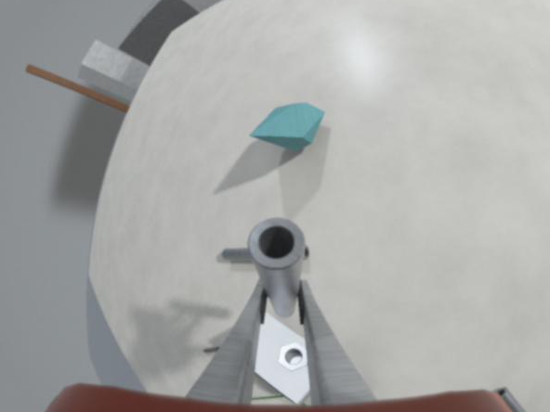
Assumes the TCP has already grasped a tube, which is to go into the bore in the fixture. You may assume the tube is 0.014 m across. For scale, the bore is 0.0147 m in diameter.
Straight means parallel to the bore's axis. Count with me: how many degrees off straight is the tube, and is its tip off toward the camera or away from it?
19 degrees, away from the camera.
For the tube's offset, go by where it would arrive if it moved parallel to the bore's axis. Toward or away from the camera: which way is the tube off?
Away from the camera
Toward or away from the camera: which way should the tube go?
Toward the camera
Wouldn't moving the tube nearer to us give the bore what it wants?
Yes
